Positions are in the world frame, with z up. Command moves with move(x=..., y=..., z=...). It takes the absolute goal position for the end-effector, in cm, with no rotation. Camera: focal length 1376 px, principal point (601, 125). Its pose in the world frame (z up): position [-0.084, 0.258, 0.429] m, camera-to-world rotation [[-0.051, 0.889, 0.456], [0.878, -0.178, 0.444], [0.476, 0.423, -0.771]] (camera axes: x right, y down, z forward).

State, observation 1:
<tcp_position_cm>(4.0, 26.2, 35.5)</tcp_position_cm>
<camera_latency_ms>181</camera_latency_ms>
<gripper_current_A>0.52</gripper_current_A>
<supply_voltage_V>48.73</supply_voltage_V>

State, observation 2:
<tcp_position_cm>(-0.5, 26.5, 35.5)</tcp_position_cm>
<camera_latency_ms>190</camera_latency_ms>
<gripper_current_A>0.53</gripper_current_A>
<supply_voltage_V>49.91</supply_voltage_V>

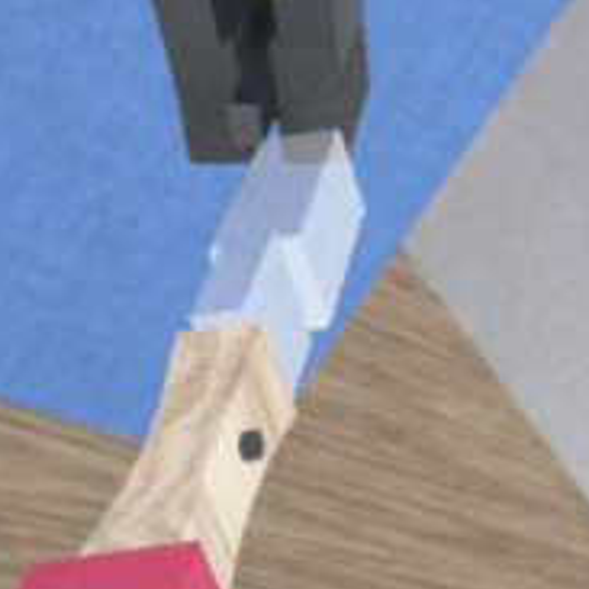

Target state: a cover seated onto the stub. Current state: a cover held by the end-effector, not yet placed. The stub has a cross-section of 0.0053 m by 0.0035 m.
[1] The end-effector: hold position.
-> move(x=-0.5, y=26.5, z=35.5)
